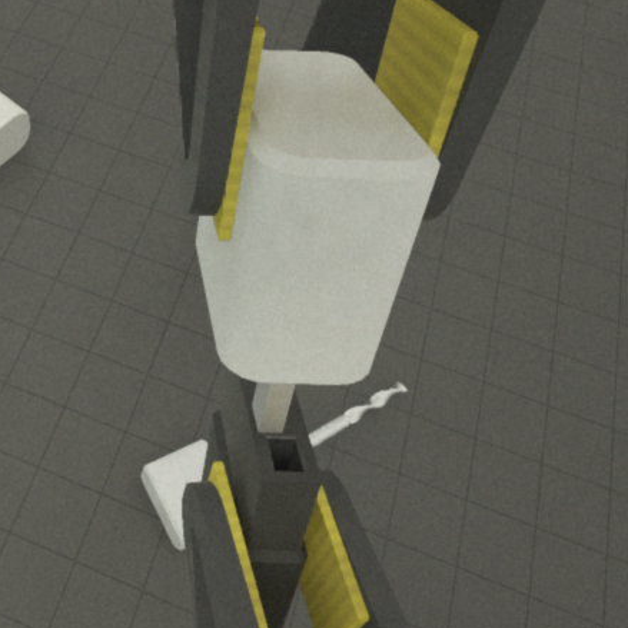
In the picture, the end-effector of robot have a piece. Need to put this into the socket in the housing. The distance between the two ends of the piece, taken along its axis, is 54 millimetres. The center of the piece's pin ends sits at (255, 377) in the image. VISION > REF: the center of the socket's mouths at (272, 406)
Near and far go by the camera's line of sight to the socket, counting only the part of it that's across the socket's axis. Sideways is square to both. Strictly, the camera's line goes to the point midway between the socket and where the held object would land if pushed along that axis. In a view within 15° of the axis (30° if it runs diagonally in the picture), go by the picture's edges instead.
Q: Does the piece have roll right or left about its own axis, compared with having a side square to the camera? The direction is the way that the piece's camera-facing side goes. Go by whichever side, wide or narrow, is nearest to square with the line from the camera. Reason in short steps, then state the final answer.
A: Across its tip, its midline runs from (244, 376) to (266, 377)
Square to the camera, that would run from (244, 374) to (266, 379)
So it's rolled about 18° right
=> right
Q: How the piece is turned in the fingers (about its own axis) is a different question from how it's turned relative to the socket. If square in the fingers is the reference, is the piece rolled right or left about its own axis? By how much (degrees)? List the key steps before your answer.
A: Across its tip, its midline runs from (244, 376) to (266, 377)
Square in the fingers, that would run from (244, 376) to (266, 377)
So it's rolled about 0°
=> 0°
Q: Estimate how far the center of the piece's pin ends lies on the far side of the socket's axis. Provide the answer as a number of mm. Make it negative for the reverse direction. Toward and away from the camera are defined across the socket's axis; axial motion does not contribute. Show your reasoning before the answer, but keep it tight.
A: Tip at (255, 377), socket at (272, 406)
Gap along the axis ≈ 2.1 mm
Pushed straight in, it lands at (253, 385)
Its miss has a component of 15.5 px to the far side
Scale that way ≈ 3.7 px/mm
Offset = 15.5 / 3.7 = 4.2 mm
=> 4.2
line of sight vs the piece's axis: 49°
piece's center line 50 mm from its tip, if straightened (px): (310, 121)
